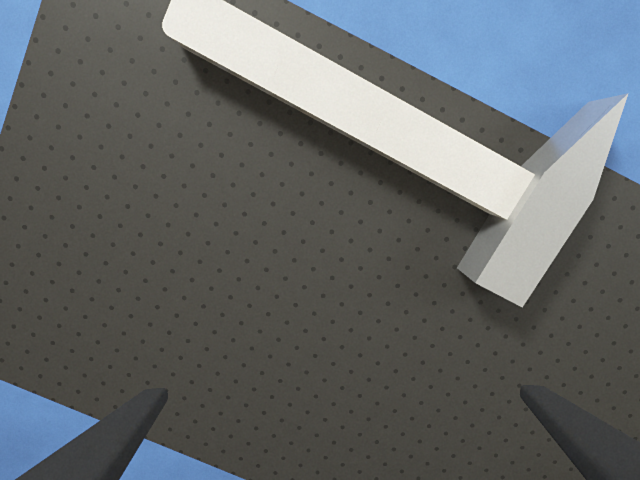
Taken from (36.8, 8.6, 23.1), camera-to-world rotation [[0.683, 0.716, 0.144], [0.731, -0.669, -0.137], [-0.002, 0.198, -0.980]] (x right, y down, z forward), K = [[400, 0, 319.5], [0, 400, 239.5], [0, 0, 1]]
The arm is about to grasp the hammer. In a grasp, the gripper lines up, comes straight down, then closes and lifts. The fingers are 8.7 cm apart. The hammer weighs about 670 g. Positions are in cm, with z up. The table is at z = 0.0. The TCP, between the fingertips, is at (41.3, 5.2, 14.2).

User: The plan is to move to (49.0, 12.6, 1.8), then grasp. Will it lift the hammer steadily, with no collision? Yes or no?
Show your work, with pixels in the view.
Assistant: Open fingertips: (445, 273) and (603, 272)
Their height above the table: 1.8 cm
Way in: clear.
The fingers overlap it by 1.1 cm from their tips.
Width at the pads: 3.1 cm
Once gripped, the pads press on it about 15° from head-on.
Weight: about 670 g
Center of mass: (514, 204), 3.8 cm horizontally from the middle of where it's gripped
That's more twist than the pads can resist.
Answer: No

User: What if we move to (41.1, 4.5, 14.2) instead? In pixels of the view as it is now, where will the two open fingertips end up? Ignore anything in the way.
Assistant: (141, 403) and (492, 400)

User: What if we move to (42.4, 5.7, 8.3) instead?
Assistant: (253, 318) and (474, 316)

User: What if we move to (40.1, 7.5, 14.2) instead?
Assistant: (198, 297) and (569, 294)

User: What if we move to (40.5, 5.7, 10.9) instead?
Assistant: (197, 308) and (465, 305)

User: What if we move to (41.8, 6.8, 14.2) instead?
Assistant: (225, 366) and (583, 363)

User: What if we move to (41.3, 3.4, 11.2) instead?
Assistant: (166, 373) and (431, 371)
